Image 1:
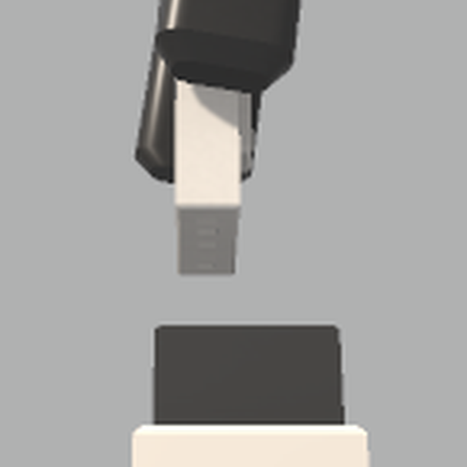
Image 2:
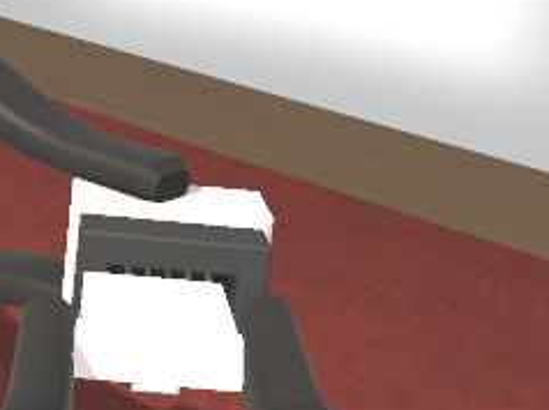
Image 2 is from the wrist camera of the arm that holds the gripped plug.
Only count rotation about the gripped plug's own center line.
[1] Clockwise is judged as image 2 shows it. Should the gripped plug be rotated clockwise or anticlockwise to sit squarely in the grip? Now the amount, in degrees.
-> Anticlockwise, 6°
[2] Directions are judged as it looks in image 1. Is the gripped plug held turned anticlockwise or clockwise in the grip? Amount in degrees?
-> Anticlockwise, 6°
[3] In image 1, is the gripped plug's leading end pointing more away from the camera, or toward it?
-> Toward
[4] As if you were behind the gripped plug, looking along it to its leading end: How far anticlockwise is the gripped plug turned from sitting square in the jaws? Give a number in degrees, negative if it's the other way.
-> -6
